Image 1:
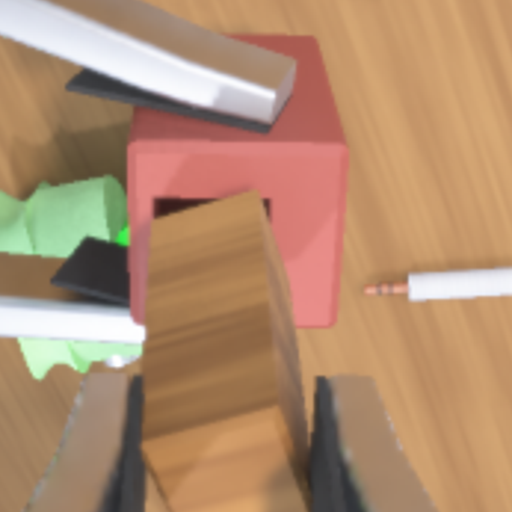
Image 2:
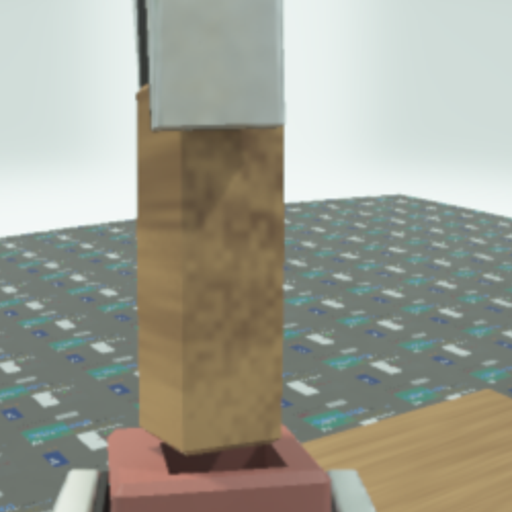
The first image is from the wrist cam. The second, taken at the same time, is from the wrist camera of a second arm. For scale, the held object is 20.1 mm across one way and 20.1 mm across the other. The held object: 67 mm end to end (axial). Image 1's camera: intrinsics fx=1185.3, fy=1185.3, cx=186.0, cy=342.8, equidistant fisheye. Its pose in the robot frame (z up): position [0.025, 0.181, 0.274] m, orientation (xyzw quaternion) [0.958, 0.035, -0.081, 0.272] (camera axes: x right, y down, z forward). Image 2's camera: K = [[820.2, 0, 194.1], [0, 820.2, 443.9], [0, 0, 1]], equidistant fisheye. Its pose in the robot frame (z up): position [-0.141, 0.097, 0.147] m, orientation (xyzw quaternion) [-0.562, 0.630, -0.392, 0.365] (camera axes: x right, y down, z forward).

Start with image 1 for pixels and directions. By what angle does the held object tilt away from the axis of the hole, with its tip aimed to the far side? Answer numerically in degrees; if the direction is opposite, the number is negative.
-2

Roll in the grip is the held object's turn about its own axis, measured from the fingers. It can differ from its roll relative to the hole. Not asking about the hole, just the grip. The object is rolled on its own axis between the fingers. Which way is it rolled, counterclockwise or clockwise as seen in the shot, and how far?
Counterclockwise, 19°

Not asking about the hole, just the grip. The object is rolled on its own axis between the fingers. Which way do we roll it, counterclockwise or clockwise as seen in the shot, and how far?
Clockwise, 19°

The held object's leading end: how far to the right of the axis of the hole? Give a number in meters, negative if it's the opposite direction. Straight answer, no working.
0.0019

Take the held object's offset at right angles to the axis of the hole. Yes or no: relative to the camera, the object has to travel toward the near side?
No

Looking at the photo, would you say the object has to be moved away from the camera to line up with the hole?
Yes

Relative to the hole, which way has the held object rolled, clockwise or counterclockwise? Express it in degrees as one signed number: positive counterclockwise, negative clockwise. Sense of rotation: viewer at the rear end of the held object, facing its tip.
19

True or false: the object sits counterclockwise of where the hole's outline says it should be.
True.
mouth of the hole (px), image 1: (211, 250)
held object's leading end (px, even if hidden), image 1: (221, 247)
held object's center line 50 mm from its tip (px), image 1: (227, 411)
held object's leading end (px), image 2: (208, 437)
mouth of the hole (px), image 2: (220, 453)
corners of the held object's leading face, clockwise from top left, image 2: (147, 432), (227, 422), (272, 443), (186, 455)
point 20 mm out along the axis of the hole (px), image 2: (217, 349)
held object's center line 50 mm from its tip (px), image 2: (208, 172)
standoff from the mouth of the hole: 0.0028 m
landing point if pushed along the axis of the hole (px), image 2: (208, 451)
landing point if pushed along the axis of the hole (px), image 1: (221, 240)
